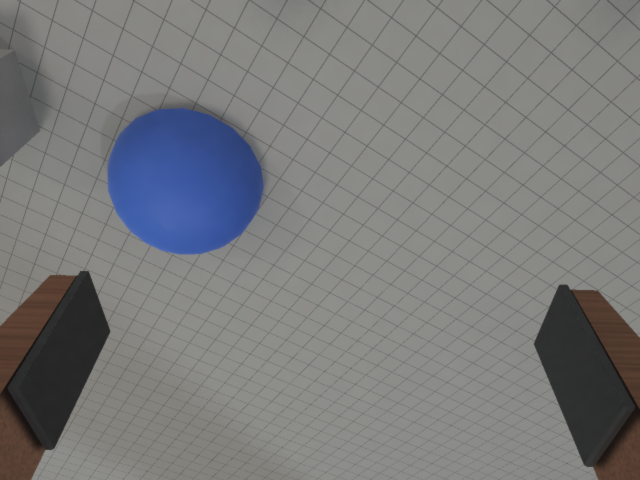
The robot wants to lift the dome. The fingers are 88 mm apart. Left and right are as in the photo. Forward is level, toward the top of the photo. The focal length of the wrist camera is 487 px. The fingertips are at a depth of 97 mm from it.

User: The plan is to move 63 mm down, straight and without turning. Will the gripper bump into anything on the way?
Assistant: No.

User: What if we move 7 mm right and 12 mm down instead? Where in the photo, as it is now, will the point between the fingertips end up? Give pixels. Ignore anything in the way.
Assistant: [356, 268]

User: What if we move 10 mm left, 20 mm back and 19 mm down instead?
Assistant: [282, 309]

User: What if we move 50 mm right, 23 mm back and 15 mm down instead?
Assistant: [525, 335]

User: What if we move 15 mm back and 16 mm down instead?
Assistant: [323, 304]
